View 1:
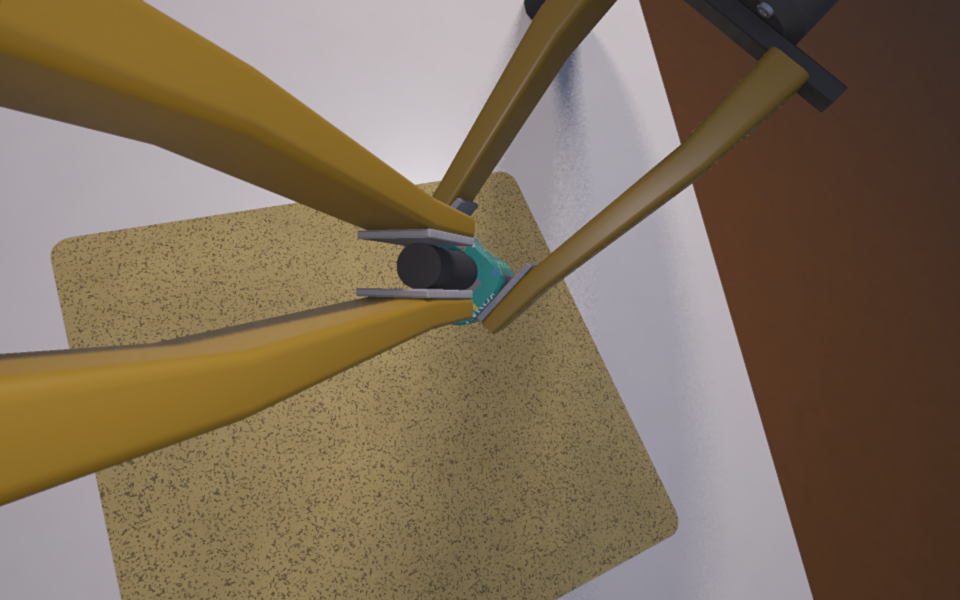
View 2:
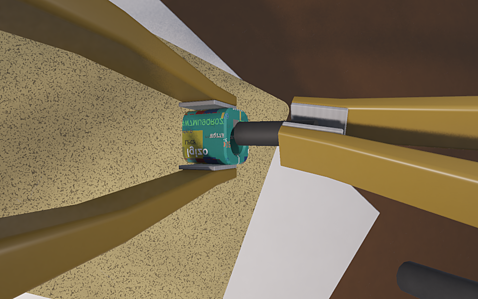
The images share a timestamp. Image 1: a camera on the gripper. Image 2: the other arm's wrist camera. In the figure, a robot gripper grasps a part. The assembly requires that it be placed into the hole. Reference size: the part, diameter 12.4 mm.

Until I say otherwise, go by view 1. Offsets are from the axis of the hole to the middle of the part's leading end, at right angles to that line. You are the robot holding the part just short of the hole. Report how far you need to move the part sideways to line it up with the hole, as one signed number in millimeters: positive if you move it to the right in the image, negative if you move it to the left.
-5.0 mm
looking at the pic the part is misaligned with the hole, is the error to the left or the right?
to the right
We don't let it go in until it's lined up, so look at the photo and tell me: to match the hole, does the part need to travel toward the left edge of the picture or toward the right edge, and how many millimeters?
Toward the left edge, 5.0 mm
